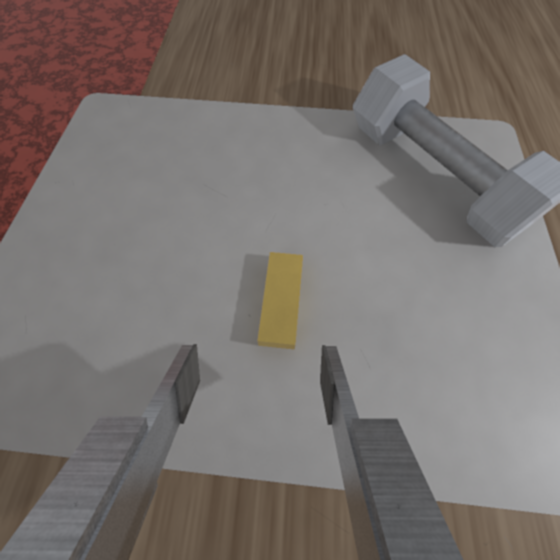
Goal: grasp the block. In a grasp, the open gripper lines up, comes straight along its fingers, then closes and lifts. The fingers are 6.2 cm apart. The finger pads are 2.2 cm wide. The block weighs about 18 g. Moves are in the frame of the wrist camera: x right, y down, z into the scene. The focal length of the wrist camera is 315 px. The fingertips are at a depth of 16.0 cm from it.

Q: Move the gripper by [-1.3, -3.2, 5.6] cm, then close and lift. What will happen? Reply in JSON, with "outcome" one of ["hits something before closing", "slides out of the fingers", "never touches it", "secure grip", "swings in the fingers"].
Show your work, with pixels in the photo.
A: Open fingertips: [200, 293] and [290, 294]
Their height above the table: 1.1 cm
Way in: a finger hits the block at [291, 316].
Answer: {"outcome": "hits something before closing"}
